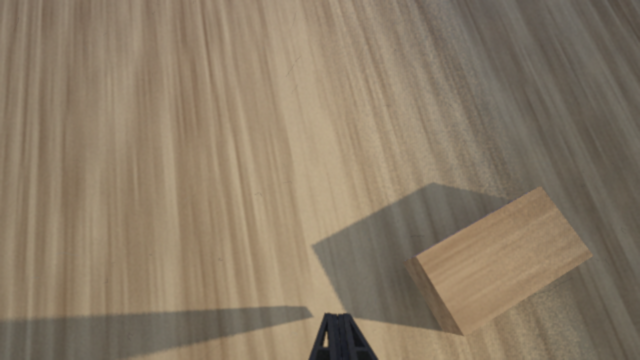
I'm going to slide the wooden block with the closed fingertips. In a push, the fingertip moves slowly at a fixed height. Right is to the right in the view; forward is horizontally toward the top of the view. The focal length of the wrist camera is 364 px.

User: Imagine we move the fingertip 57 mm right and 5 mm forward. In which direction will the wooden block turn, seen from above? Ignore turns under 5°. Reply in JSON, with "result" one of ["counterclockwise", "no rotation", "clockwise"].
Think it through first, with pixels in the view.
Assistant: The push goes from (337, 317) to (479, 304).
In the view, it goes mostly right.
The center of mass is at (491, 259).
The push's line passes below the center of mass.
Pushing right, below the center of mass, turns it counterclockwise.
Answer: {"result": "counterclockwise"}
